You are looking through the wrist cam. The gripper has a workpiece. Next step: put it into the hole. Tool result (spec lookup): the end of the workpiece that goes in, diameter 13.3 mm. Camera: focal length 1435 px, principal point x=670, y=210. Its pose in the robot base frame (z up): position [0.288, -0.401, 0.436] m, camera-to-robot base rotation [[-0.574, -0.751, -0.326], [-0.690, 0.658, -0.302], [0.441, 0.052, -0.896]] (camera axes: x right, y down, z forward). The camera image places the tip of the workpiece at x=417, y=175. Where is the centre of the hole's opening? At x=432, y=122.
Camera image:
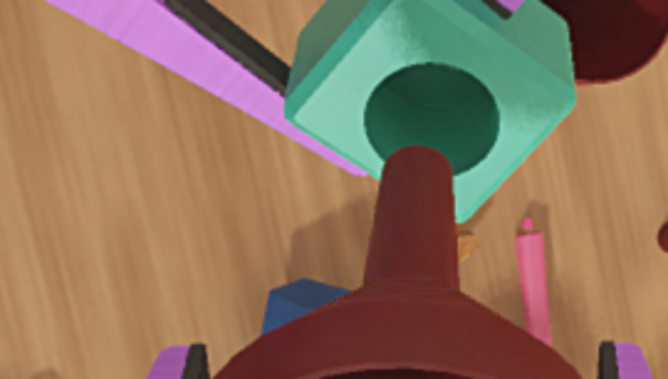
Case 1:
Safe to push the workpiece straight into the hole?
Yes. It's lined up and straight, so slide it straight in.
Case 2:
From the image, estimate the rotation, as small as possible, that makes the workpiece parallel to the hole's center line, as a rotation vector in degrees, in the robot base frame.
[0, 0, 0]
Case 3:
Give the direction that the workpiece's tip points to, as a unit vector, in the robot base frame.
[0.22, -0.54, -0.82]
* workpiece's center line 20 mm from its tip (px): x=413, y=254
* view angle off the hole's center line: 30°
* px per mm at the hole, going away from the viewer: 5.6
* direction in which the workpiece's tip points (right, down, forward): [-0.12, -0.56, 0.82]
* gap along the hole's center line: 12.4 mm
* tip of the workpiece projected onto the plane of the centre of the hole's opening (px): x=419, y=133
